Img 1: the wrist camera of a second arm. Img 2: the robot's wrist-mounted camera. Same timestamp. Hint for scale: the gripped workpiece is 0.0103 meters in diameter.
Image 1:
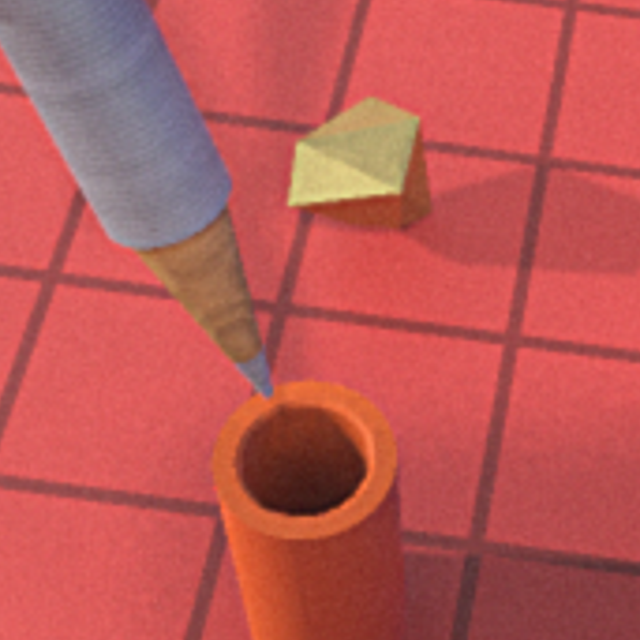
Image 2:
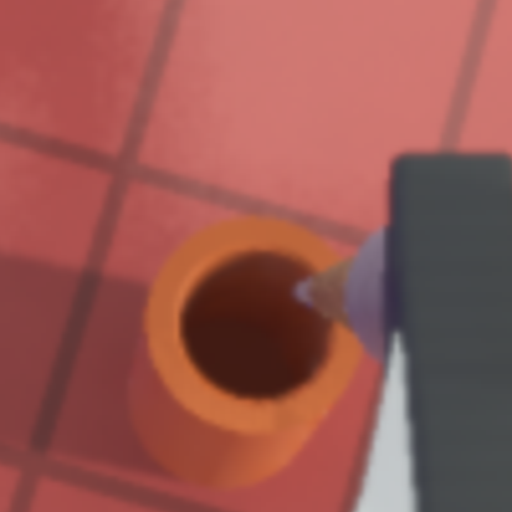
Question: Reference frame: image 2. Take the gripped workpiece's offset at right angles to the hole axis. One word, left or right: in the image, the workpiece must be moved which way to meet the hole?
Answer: left
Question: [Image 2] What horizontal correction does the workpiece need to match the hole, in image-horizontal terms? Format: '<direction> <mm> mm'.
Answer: left 2.3 mm
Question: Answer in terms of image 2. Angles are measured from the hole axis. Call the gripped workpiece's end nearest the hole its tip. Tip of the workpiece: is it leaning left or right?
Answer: Left.
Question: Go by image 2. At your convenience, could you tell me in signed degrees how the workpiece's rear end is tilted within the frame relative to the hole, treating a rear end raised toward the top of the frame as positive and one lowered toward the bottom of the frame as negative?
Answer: -11°
